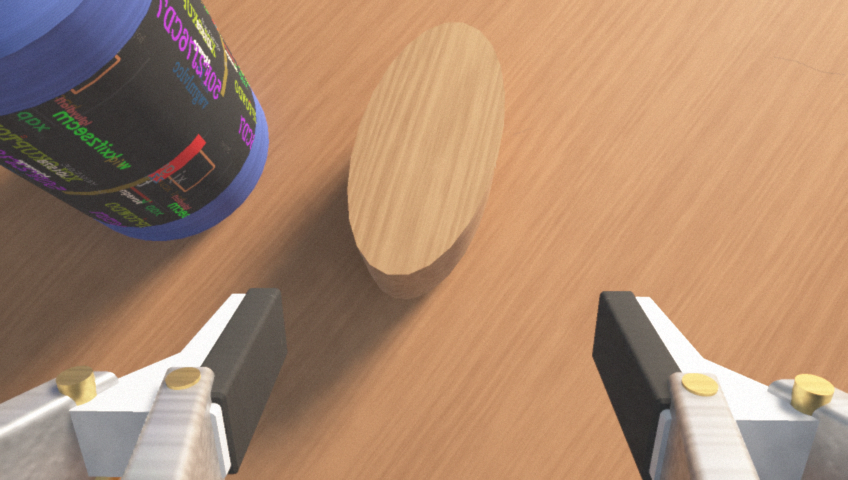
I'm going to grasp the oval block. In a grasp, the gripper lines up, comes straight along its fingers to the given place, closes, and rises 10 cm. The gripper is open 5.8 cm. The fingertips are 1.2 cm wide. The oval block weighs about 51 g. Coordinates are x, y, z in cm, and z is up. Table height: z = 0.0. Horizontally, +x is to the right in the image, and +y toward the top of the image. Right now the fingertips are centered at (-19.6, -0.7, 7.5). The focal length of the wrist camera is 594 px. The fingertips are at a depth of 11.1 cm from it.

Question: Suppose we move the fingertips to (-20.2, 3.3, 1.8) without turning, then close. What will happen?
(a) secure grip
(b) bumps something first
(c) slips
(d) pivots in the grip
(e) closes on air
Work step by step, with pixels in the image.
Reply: Open fingertips: (319, 218) and (512, 219)
Their height above the table: 1.8 cm
Way in: clear.
The fingers overlap it by 2.5 cm from their tips.
Width at the pads: 3.8 cm
Once gripped, the pads press on it about 10° from head-on.
Weight: about 51 g
Center of mass: (428, 164)
The pads can hold that.
Answer: a
